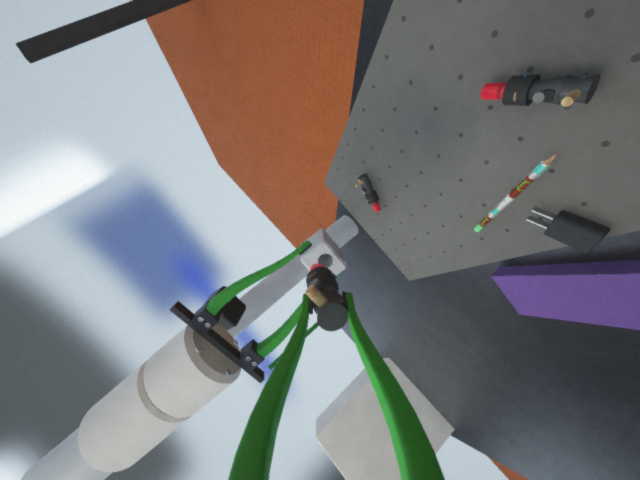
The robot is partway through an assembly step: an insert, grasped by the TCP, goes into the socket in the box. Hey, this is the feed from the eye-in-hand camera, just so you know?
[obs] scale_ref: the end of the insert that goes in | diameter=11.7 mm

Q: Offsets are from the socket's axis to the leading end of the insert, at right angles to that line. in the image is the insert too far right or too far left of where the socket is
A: too far left
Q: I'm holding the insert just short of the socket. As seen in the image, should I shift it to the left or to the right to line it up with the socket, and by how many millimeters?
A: To the right, 8 mm
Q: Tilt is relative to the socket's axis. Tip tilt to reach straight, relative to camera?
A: 4° toward the camera.
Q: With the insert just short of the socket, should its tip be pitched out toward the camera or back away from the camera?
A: Out toward the camera
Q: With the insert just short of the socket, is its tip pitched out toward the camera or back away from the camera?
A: Back away from the camera
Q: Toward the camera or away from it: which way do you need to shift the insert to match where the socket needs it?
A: Away
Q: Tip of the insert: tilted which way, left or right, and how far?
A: 5° to the left
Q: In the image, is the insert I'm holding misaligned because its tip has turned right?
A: No
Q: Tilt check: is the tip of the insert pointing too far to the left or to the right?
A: left
